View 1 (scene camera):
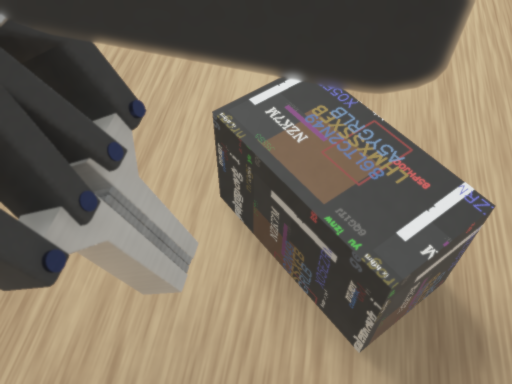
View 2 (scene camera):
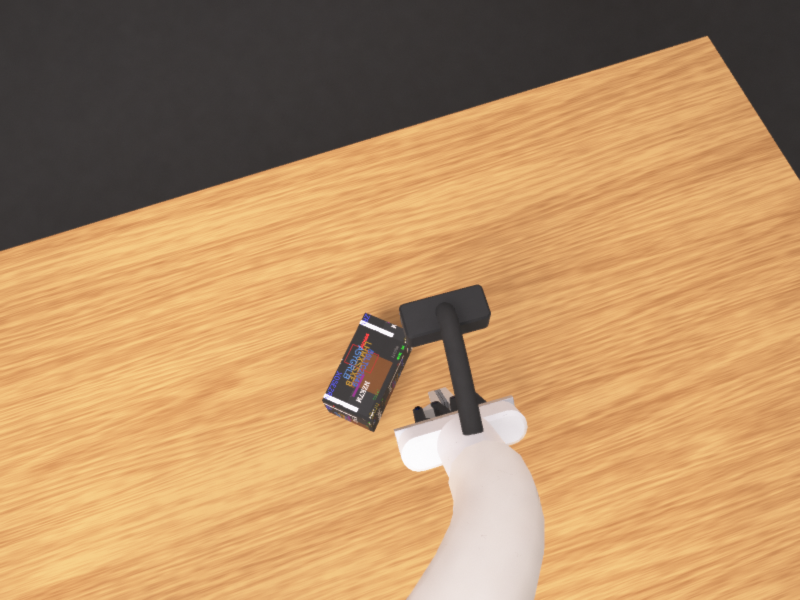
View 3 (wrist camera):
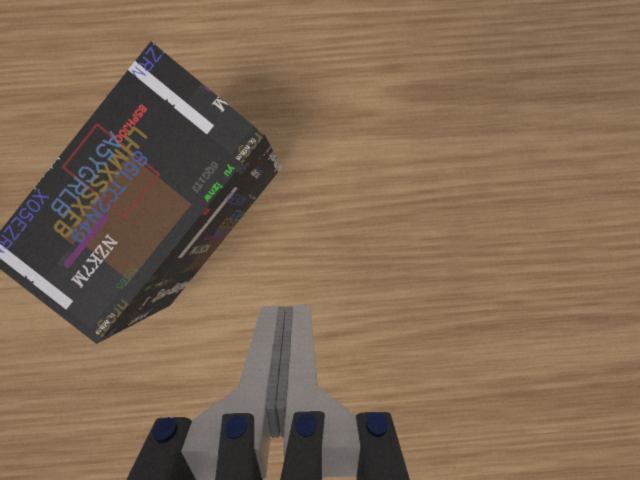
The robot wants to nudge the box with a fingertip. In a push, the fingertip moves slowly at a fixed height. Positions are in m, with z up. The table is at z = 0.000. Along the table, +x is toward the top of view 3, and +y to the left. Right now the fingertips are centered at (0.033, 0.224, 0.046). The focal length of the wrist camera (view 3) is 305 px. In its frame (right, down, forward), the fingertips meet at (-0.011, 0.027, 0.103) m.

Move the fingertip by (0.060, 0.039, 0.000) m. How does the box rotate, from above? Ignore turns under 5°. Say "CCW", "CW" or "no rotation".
CCW

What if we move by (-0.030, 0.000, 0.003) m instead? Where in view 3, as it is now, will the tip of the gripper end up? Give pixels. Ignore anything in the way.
(286, 411)

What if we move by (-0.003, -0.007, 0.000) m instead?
(306, 329)

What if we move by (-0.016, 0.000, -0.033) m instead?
(294, 334)

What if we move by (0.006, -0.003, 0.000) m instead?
(295, 302)

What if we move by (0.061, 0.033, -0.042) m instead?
(224, 163)

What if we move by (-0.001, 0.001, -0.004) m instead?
(284, 321)
